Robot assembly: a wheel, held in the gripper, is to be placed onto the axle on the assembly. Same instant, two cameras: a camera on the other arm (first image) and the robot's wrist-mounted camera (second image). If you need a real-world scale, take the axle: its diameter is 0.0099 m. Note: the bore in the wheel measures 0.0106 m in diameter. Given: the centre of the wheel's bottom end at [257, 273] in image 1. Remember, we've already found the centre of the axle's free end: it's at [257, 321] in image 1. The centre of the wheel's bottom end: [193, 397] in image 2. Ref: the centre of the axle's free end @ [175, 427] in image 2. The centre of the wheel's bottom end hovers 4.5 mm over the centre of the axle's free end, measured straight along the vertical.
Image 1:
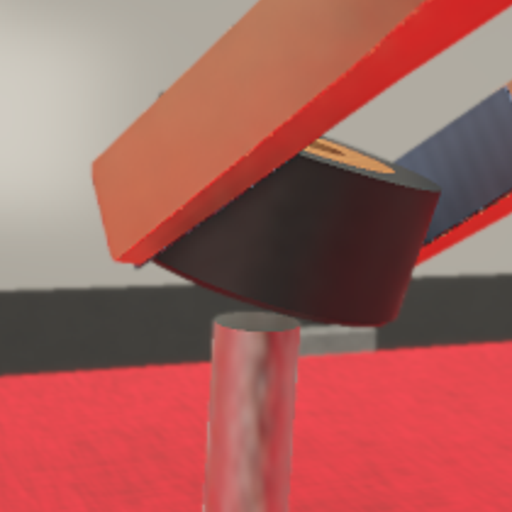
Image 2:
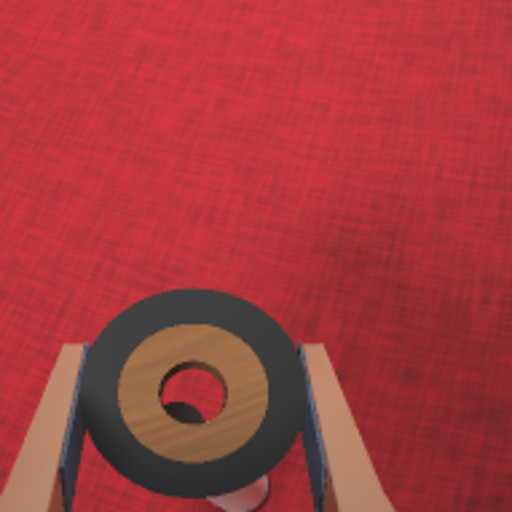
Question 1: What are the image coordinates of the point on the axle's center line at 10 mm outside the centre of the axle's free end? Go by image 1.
[262, 235]
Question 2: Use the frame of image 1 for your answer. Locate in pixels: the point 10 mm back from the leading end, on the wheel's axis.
[284, 194]
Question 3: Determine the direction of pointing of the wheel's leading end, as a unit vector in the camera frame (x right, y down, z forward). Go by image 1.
[-0.33, 0.94, 0.08]
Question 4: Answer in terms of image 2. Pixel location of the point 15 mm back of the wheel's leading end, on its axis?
[193, 393]
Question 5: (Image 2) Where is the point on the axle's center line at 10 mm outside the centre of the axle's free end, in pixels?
[164, 415]
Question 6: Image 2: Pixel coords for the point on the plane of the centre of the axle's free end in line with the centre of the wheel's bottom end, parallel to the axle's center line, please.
[197, 403]
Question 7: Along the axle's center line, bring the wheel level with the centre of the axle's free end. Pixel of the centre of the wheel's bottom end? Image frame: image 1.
[254, 310]
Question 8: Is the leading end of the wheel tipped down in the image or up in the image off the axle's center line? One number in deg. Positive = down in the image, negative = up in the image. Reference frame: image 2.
-11.3
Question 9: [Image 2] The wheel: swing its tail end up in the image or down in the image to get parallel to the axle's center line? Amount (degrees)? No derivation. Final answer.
Up, 11.3 deg
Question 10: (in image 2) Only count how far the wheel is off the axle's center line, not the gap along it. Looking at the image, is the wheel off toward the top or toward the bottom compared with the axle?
It's off toward the top of the image.
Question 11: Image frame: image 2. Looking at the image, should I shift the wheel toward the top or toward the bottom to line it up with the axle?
Shift it toward the bottom of the image.
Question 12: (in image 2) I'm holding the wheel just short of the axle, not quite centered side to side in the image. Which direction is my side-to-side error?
Rightward.
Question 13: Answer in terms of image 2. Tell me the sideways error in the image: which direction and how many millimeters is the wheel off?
Right, 3.9 mm
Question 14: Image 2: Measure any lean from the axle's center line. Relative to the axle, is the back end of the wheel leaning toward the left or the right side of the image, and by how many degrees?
Toward the right side, 9.9 degrees
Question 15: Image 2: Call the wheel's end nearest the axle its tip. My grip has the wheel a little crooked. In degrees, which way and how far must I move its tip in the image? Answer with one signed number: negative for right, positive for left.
-9.9°
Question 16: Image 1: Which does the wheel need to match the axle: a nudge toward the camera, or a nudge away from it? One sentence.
It needs a nudge toward the camera.
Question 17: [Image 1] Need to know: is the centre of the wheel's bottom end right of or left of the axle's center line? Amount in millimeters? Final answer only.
Left, 0.4 mm
